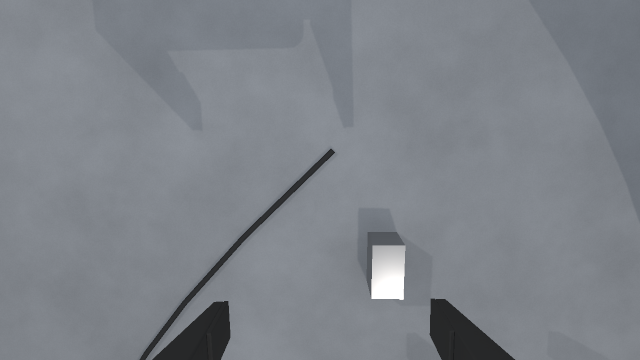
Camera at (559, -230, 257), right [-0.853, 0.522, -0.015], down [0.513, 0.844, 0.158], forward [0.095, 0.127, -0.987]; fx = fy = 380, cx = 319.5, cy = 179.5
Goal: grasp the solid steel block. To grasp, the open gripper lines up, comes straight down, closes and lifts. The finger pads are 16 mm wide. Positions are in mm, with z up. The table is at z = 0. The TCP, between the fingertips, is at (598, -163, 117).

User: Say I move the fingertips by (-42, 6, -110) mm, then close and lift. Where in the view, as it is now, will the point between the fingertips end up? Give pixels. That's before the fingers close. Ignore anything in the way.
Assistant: (386, 210)

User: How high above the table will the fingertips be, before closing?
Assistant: 7 mm

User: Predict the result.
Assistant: The fingers miss it, and close on air.

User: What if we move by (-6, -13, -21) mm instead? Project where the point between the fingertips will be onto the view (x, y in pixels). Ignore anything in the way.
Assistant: (324, 262)

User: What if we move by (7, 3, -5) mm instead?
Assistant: (318, 326)

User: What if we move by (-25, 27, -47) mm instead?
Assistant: (396, 288)
